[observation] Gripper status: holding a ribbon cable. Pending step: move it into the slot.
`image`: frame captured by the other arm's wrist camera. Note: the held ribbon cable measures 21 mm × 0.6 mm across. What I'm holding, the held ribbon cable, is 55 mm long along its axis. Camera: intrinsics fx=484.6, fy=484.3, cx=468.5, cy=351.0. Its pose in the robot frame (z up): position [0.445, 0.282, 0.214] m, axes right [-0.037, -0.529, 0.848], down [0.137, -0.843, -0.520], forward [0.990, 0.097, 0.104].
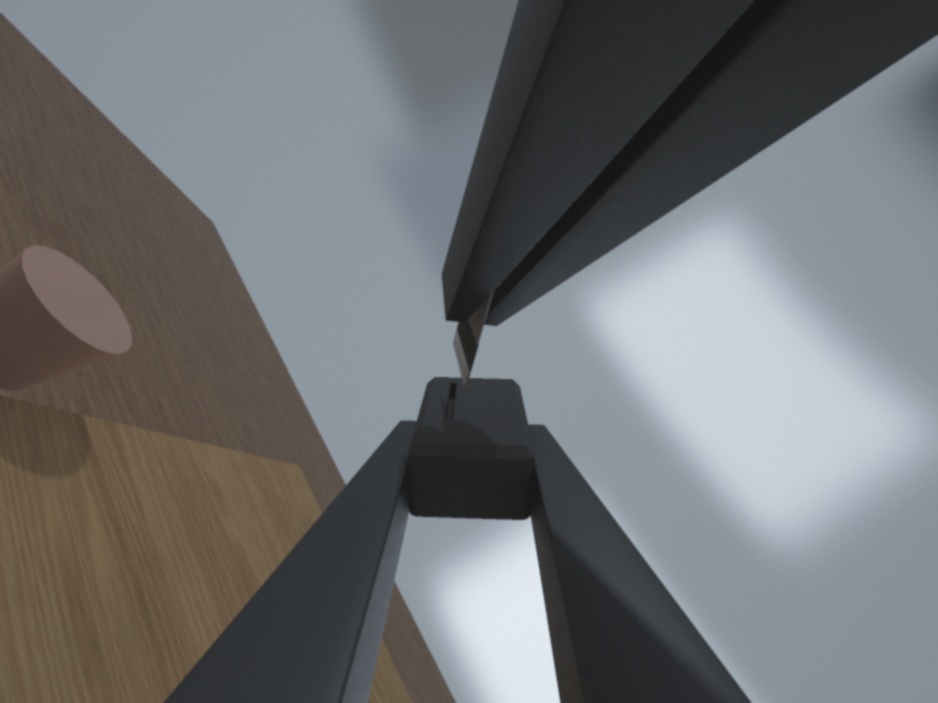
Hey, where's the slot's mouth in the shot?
(451, 398)

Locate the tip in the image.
(459, 363)

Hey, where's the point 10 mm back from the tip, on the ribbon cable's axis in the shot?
(470, 323)

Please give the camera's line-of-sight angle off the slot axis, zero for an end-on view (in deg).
67°

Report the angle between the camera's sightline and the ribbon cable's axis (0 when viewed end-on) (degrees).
64°

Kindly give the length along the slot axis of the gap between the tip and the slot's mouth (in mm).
10.4 mm

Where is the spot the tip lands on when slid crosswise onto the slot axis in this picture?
(451, 358)

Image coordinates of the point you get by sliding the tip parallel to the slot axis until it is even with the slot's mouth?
(458, 405)

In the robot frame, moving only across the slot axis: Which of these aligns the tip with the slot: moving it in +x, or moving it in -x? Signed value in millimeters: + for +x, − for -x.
3.3

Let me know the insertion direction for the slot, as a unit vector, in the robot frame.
[0.43, -0.76, -0.48]

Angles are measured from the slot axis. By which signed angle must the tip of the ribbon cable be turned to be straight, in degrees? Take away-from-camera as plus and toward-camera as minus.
-8°

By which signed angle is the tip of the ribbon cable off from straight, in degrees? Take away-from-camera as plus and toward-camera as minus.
+8°

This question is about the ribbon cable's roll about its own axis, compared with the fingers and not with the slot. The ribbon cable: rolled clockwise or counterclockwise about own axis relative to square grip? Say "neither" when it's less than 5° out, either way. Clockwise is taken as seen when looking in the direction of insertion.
Clockwise

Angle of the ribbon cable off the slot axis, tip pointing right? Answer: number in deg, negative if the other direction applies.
-13

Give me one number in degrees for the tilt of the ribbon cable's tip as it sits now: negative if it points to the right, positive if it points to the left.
+13°

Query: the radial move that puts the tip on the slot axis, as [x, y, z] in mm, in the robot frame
[3.3, 2.2, -0.6]

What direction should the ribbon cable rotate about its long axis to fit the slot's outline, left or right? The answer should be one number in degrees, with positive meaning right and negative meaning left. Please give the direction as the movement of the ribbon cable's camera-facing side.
-10

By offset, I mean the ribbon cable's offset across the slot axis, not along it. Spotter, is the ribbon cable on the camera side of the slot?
Yes

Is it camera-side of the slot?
Yes.

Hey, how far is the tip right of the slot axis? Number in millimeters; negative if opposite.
1.7
